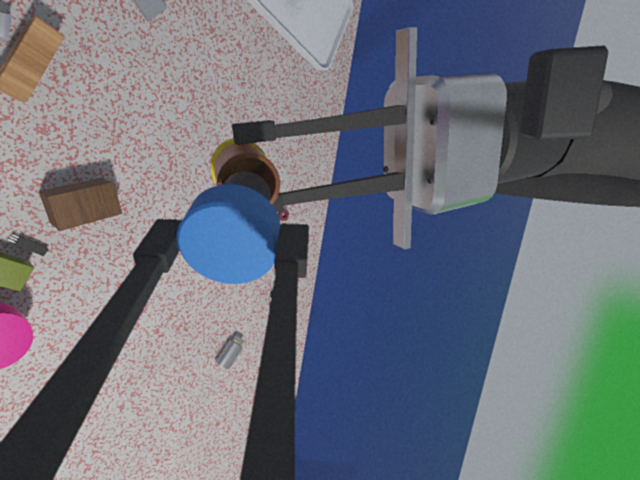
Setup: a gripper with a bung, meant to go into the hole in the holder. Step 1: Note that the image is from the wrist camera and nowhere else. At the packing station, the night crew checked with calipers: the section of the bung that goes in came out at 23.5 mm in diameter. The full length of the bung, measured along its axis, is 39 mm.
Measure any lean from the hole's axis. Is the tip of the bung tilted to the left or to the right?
The tip is tilted to the right.
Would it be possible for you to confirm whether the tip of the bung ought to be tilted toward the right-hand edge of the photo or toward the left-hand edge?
It ought to be tilted toward the left-hand edge.
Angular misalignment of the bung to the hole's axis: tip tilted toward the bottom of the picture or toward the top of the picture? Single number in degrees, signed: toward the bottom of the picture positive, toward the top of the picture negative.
-14
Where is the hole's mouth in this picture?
[249, 184]
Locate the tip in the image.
[247, 192]
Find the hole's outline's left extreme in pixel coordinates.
[221, 186]
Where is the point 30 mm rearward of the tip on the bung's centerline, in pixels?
[232, 232]
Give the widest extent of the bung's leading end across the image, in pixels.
47 px
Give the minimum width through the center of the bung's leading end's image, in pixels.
40 px
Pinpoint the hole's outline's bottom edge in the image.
[251, 210]
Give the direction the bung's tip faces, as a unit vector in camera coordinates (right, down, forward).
[0.01, -0.56, 0.83]
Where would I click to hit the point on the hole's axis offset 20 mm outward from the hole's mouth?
[255, 195]
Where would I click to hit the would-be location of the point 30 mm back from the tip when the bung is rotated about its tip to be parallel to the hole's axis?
[256, 212]
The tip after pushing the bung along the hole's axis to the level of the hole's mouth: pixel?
[243, 185]
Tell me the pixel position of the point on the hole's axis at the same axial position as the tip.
[253, 191]
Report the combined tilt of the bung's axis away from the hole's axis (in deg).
22°
